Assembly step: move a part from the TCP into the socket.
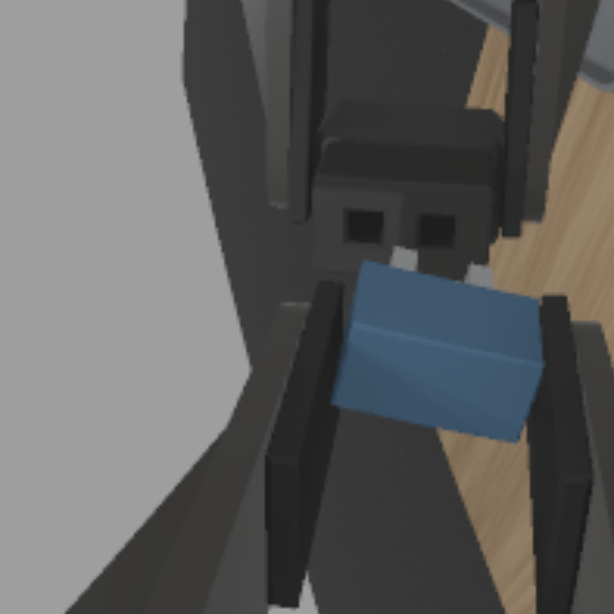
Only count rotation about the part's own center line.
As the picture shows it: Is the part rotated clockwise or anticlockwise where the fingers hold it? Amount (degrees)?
clockwise, 11.2°
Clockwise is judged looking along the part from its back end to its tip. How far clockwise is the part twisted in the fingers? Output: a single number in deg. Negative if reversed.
11.2
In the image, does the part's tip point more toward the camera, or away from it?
away
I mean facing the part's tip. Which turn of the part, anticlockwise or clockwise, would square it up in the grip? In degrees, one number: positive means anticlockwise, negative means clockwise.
-11.2
